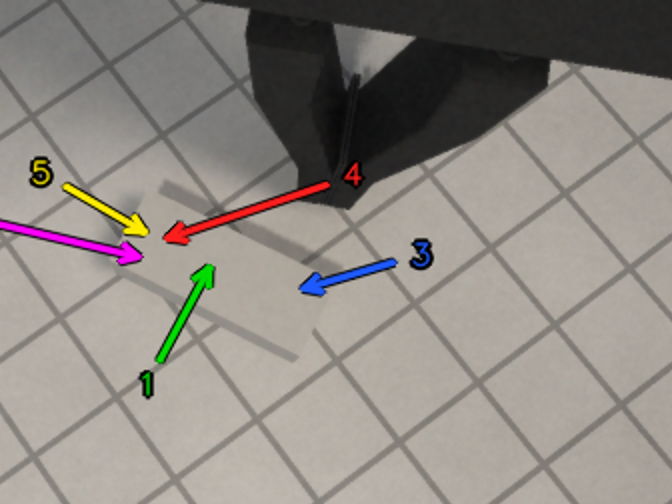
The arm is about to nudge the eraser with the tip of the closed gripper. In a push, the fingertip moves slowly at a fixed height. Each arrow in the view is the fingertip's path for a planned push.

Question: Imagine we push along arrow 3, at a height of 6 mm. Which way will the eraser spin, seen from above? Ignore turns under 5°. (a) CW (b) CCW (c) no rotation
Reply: a
